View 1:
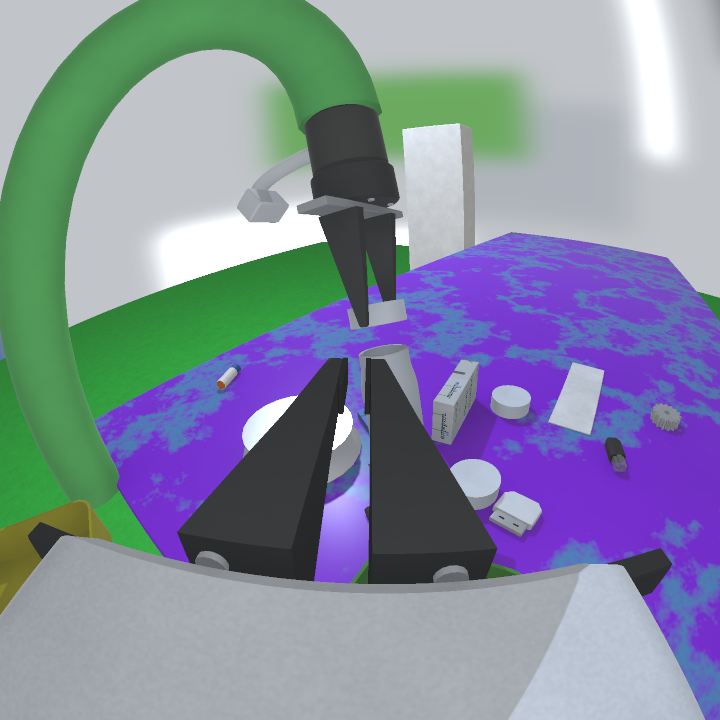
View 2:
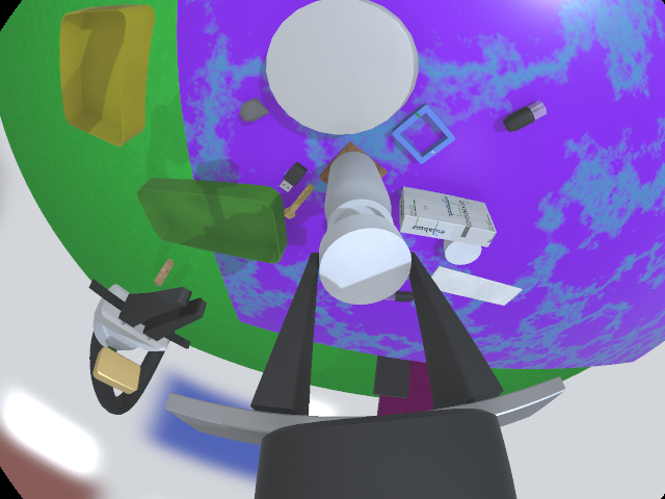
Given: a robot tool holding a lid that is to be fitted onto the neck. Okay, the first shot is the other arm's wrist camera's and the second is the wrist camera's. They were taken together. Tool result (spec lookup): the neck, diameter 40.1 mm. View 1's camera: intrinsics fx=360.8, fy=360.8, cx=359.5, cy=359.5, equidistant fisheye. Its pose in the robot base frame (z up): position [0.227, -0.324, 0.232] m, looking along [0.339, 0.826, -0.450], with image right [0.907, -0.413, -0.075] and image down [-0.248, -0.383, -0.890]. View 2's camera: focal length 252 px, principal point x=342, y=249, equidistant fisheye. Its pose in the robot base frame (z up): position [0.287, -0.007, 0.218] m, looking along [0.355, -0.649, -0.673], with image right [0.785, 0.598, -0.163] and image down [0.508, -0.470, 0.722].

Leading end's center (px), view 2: x=361, y=252
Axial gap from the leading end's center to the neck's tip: 20.9 mm
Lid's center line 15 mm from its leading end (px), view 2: x=366, y=269
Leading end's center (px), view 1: x=379, y=324
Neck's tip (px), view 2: x=360, y=230
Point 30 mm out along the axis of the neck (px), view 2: x=364, y=261
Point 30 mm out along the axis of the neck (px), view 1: x=376, y=313
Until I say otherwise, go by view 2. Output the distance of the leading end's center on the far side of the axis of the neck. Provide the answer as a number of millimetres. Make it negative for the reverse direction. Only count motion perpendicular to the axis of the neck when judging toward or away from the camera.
0.8
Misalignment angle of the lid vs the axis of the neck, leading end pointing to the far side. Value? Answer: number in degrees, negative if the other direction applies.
3
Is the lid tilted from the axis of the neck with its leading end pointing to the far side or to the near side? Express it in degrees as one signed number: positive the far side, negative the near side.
3
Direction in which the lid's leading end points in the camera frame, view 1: [0.19, 0.98, 0.11]
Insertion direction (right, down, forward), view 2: [0.00, -0.57, 0.82]
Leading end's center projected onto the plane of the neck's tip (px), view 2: x=359, y=231
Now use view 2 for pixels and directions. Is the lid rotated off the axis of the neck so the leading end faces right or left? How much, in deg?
Left, 6°
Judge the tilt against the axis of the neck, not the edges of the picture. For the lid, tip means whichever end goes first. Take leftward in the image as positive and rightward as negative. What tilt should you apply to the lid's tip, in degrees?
-6°
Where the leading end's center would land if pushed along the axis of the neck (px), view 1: x=383, y=350
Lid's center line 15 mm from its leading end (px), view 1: x=375, y=305
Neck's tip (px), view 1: x=383, y=350
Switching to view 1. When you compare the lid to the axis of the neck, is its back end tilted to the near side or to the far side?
Far side
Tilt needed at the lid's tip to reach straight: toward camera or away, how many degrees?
Away, 6°
